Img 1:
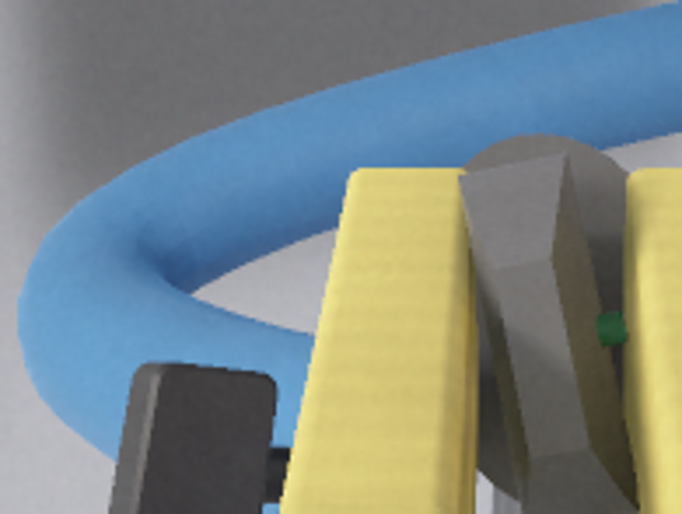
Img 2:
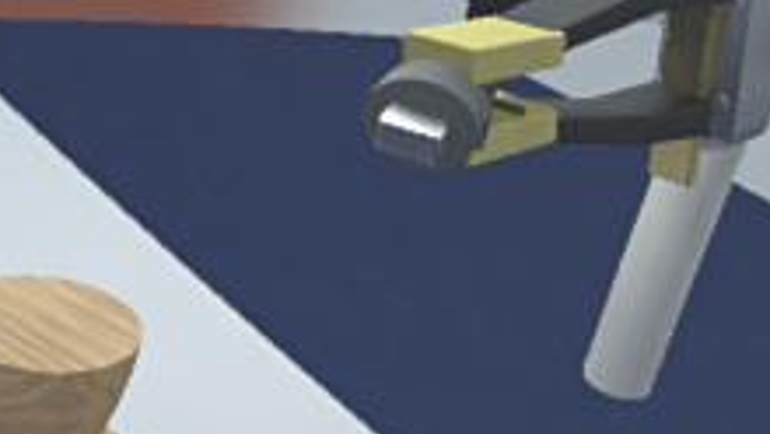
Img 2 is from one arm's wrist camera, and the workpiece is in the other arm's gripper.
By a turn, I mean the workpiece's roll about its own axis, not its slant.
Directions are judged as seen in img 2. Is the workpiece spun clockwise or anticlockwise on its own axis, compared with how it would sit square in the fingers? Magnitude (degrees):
12° clockwise
